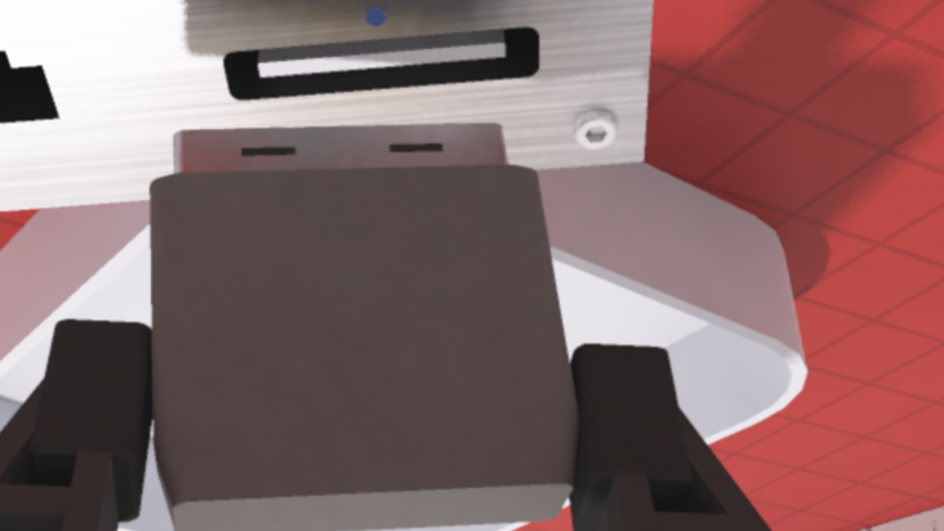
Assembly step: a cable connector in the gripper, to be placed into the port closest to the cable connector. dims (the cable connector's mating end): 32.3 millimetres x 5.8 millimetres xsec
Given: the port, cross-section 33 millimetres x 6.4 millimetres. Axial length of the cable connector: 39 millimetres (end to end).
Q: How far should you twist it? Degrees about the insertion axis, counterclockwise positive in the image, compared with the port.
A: +10
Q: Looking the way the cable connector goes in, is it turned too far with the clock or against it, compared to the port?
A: With it
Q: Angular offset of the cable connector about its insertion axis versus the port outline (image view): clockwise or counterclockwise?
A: clockwise
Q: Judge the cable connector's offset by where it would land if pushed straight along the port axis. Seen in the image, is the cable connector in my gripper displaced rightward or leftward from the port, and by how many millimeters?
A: Leftward, 4.3 mm
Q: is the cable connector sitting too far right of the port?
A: no
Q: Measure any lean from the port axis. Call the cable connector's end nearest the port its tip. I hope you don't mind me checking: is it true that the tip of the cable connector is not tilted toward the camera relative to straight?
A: No
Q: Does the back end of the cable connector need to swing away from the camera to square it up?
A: No
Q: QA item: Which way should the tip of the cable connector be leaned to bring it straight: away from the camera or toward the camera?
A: The tip should be leaned 15° away from the camera.
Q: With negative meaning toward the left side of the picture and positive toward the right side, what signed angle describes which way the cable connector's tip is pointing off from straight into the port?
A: -5°
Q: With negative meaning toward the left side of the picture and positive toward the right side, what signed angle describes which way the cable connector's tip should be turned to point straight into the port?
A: +5°
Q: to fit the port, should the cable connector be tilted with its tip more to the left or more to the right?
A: right
